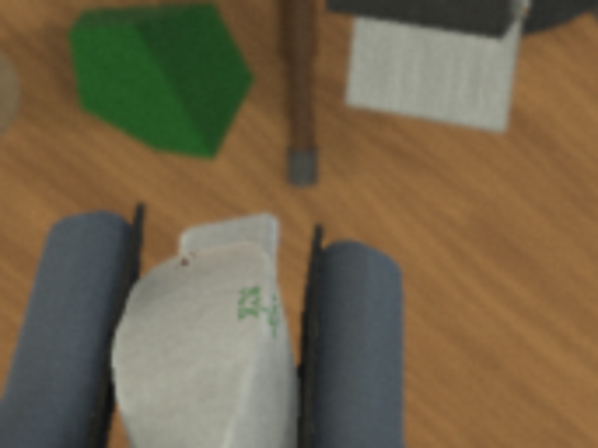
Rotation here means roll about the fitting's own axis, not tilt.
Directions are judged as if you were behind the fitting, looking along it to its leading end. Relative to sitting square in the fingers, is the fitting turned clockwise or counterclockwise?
Counterclockwise
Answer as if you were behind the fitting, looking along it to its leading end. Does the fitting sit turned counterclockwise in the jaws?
Yes
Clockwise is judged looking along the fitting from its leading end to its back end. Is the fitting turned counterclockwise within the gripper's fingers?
No
